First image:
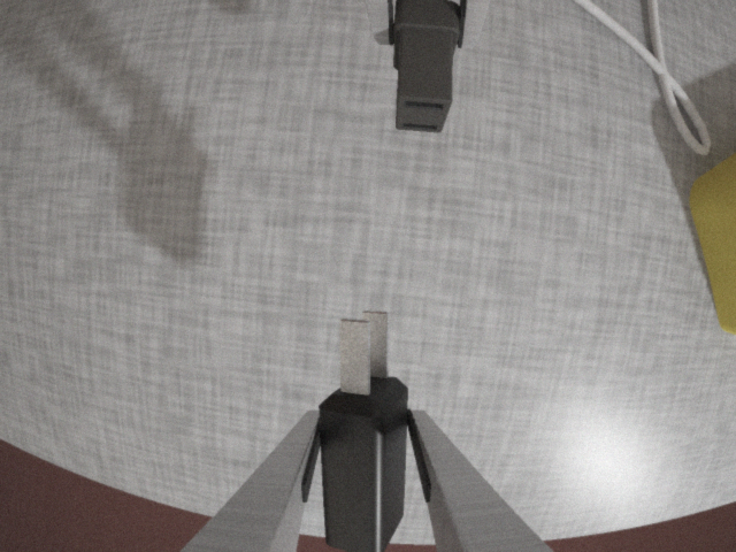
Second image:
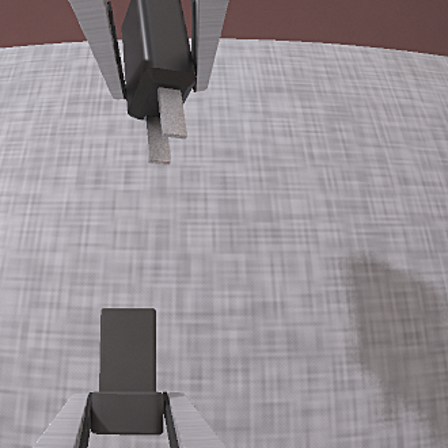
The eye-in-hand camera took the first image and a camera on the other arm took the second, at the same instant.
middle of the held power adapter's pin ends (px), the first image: (366, 315)
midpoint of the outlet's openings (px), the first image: (421, 117)
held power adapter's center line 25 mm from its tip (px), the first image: (366, 419)
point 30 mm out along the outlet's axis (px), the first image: (413, 250)
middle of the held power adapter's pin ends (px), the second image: (167, 150)
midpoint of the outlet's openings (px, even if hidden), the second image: (130, 316)
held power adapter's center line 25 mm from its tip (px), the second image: (158, 81)
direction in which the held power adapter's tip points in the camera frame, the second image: [0.06, 0.91, -0.42]
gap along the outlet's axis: 44.9 mm
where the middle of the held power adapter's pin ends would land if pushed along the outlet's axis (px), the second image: (170, 319)
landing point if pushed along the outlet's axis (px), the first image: (380, 120)

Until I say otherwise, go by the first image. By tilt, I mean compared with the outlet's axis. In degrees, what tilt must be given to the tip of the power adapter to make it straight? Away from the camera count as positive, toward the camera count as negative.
+3°

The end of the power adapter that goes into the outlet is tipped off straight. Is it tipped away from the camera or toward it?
toward

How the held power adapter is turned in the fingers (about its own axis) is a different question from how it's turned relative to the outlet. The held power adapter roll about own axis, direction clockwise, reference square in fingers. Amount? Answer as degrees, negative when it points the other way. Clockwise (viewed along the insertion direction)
-21

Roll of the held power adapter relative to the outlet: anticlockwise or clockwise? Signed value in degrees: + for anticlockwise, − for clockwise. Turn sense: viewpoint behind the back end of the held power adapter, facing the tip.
18

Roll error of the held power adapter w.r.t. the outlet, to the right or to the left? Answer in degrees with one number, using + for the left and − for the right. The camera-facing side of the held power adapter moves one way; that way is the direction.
18

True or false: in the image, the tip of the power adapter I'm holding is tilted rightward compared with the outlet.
False

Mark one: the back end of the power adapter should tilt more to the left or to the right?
left

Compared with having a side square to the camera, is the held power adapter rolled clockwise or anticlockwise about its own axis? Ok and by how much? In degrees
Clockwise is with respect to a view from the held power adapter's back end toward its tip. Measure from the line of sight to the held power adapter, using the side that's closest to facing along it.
21° anticlockwise

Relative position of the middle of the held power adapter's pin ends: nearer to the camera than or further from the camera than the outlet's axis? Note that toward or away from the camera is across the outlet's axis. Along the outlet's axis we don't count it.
further

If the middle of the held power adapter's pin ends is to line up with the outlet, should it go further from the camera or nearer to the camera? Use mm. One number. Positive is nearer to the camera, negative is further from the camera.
3.9
